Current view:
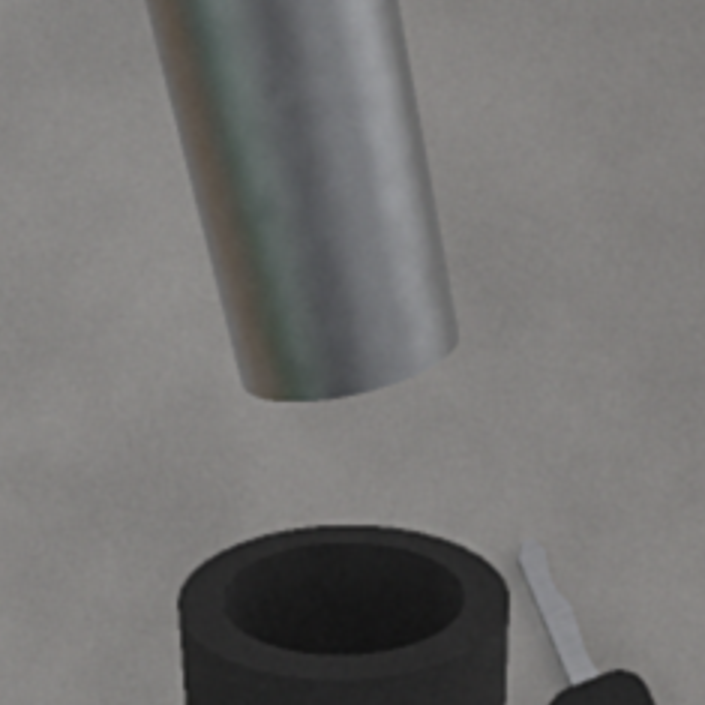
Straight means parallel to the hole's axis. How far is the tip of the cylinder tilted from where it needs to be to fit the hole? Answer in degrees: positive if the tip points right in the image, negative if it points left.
+11°

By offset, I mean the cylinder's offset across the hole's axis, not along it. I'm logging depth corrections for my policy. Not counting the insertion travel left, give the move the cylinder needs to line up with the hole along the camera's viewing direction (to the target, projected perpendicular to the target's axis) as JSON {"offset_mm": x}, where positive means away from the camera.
{"offset_mm": -5}
